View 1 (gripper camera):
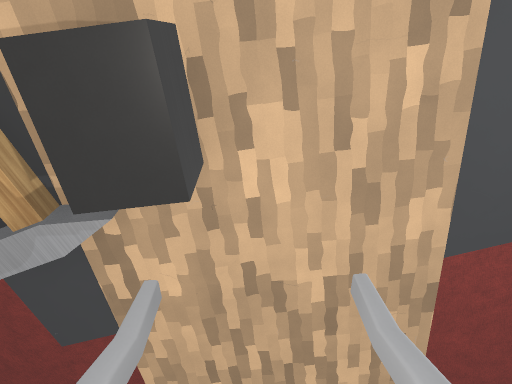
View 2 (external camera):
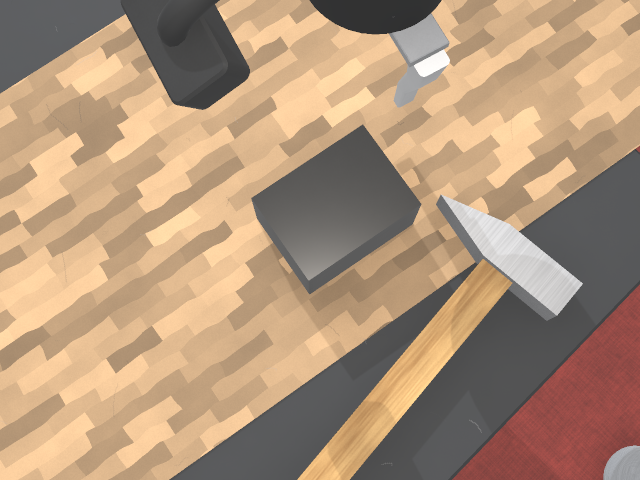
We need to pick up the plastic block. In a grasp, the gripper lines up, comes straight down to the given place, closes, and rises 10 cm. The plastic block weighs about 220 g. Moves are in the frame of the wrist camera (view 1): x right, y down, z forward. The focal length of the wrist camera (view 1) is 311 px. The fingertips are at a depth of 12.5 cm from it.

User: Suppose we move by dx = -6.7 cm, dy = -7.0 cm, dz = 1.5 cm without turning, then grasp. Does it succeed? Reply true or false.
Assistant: true

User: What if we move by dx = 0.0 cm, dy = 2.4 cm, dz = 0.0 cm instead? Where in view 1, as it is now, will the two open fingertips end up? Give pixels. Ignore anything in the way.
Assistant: (160, 349) and (351, 343)
